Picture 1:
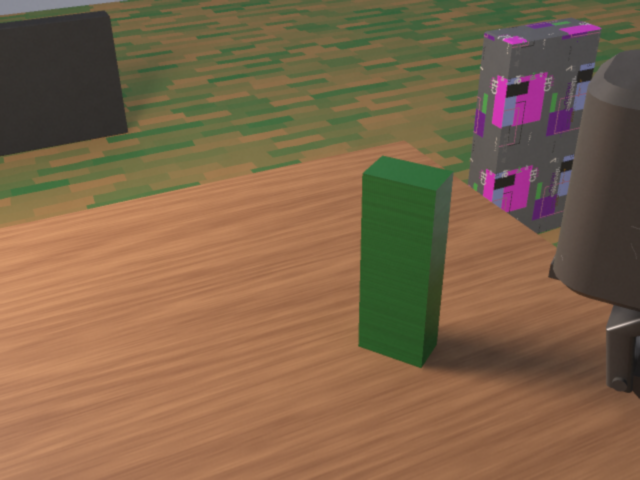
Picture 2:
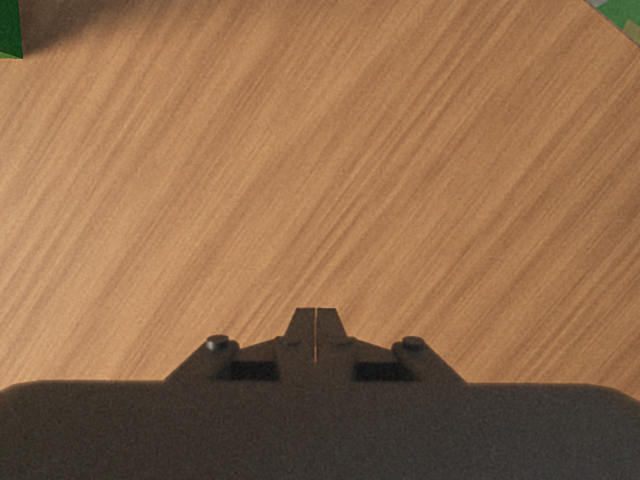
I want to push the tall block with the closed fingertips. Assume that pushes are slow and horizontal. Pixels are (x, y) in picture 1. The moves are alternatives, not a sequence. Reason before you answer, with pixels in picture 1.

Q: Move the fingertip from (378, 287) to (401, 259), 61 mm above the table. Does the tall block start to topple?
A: Center of mass: (402, 265)
The push is 61 mm up, and the edge of the base is 12 mm past the center of mass.
Tipping takes table friction over about 0.2, and most tables have more.
Answer: Yes.

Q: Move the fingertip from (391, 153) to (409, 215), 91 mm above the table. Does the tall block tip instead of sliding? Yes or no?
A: Center of mass: (402, 265)
The push is 91 mm up, and the edge of the base is 14 mm past the center of mass.
Tipping takes table friction over about 0.2, and most tables have more.
Answer: Yes
